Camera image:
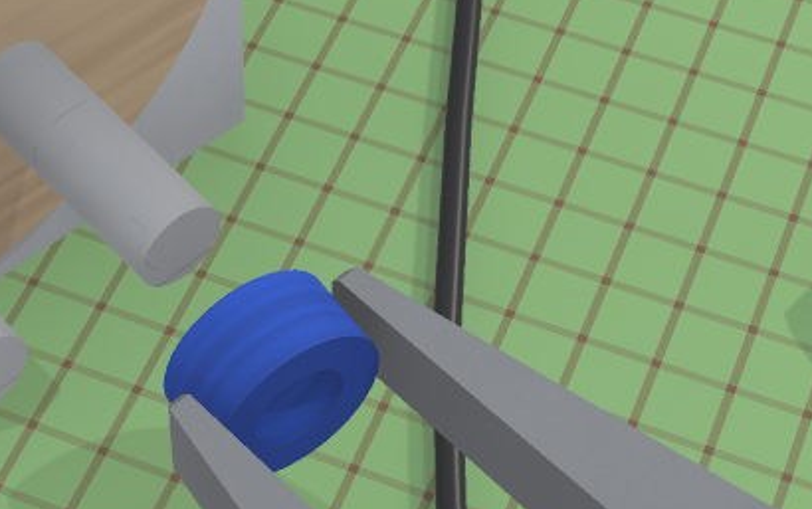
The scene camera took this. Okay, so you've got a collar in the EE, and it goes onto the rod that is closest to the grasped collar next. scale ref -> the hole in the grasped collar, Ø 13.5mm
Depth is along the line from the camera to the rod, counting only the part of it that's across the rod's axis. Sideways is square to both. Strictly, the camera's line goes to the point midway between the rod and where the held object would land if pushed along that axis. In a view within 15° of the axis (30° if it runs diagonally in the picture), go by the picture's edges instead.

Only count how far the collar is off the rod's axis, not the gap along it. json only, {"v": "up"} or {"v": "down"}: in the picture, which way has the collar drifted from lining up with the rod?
{"v": "down"}

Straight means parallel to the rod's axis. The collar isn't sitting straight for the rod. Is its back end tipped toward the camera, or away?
Toward

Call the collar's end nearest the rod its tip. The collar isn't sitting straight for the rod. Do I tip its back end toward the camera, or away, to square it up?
Away

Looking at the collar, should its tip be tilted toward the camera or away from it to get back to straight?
toward

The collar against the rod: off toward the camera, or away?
away

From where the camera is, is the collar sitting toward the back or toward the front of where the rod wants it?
back

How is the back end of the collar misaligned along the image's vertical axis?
Tilted down

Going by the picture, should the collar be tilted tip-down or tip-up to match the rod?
tip-down
